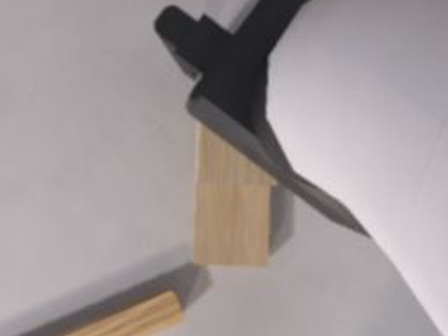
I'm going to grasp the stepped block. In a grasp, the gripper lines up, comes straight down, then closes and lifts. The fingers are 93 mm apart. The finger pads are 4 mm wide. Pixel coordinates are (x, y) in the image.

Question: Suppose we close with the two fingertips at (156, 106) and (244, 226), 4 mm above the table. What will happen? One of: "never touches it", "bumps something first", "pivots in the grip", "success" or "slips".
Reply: bumps something first
